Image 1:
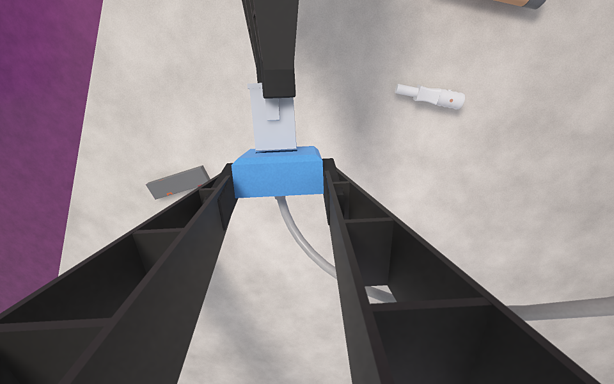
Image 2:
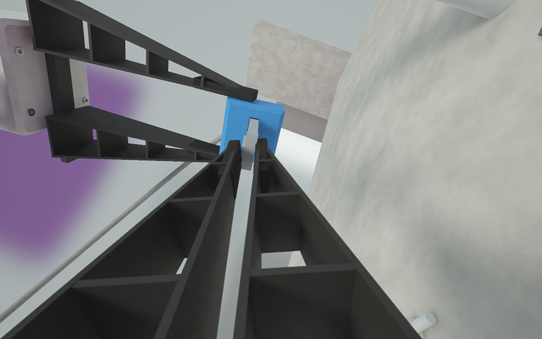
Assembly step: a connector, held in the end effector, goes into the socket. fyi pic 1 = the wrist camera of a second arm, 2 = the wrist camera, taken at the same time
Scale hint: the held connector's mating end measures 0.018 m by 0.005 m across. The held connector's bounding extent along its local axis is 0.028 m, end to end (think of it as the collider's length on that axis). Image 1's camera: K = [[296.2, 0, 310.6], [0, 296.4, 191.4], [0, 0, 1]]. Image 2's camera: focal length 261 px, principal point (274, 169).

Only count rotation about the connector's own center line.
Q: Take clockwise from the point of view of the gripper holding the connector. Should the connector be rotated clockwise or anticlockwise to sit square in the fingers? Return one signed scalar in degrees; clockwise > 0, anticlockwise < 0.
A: -15.4
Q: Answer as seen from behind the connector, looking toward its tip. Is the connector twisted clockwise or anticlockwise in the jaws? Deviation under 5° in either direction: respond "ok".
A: Clockwise
